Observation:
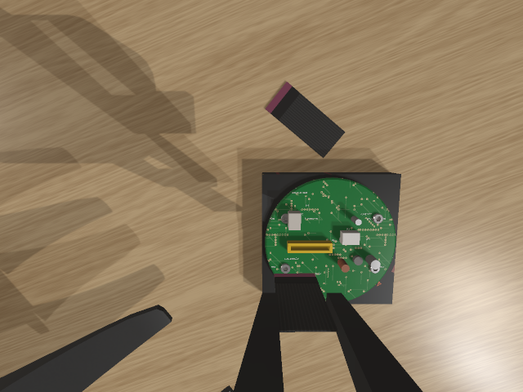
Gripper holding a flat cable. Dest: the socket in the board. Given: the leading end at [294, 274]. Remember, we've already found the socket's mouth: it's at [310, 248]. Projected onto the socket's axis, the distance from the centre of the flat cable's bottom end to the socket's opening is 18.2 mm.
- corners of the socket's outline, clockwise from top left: [291, 246], [329, 246], [329, 250], [290, 250]
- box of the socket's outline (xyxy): [290, 246, 329, 250]
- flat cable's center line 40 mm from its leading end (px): [306, 324]
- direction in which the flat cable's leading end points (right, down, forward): [-0.01, -0.15, 0.99]
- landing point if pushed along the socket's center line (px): [291, 260]
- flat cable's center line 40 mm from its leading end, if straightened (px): [305, 323]
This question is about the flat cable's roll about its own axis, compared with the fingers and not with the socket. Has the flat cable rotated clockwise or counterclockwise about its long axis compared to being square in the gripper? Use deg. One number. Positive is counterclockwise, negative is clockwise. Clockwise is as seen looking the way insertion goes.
0
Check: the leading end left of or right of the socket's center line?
left
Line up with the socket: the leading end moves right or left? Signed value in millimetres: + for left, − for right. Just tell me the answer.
-11.7
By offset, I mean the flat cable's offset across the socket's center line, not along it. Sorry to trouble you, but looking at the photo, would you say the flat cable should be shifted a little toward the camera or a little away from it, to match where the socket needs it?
toward
